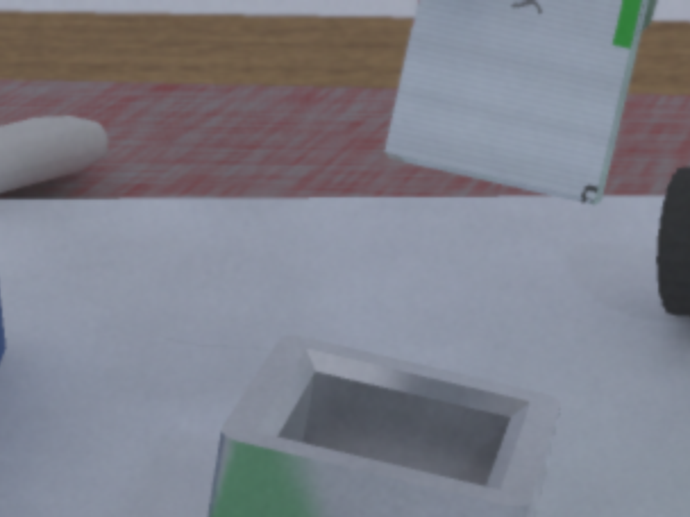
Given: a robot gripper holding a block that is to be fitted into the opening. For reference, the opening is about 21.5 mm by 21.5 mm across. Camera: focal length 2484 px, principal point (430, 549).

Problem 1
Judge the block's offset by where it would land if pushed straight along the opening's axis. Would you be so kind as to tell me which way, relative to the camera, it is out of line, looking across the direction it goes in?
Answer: Away from the camera
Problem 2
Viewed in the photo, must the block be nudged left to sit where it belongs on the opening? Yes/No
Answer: Yes
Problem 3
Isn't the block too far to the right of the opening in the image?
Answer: Yes
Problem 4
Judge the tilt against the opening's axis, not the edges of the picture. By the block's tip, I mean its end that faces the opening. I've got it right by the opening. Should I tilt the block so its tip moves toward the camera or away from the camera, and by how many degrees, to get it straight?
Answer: Tip away from the camera, 16.7°
